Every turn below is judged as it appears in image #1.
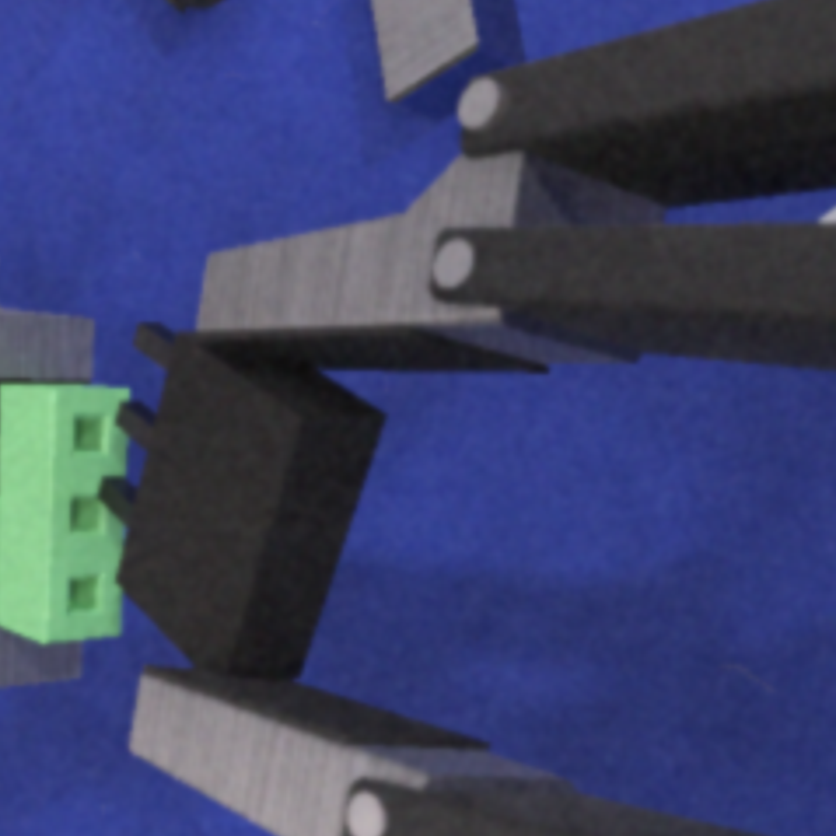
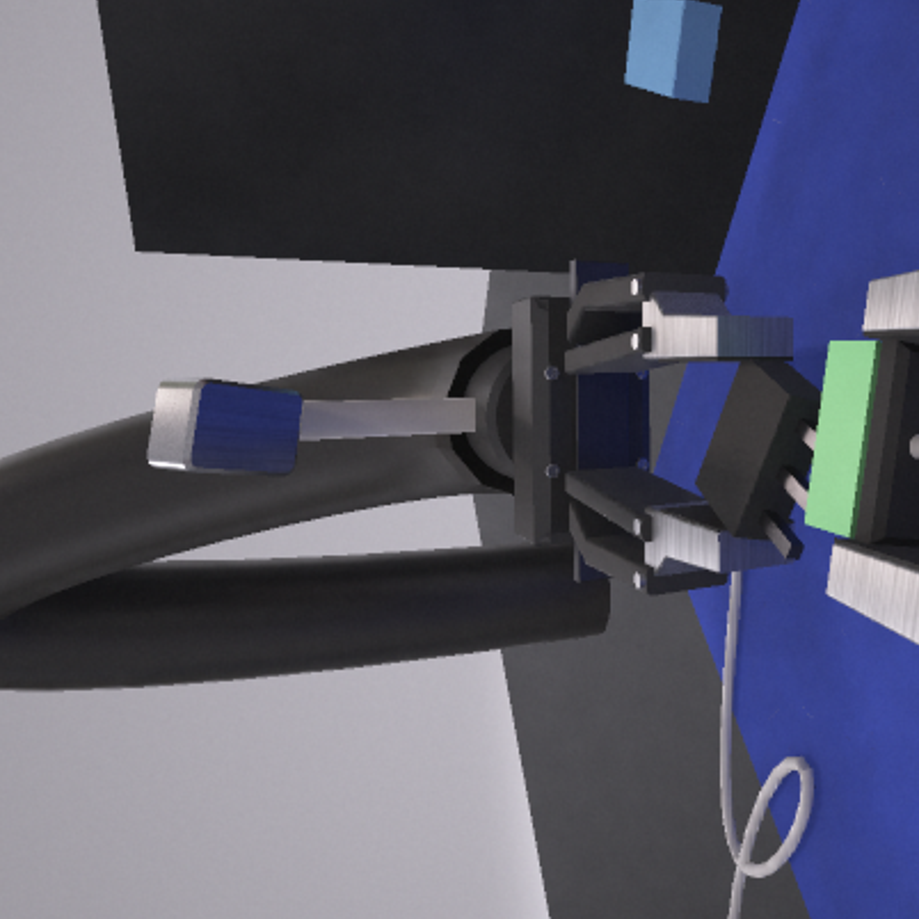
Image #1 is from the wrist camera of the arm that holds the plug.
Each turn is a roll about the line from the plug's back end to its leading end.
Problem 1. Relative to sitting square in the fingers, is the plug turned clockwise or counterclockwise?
counterclockwise
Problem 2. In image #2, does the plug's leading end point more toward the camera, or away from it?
toward
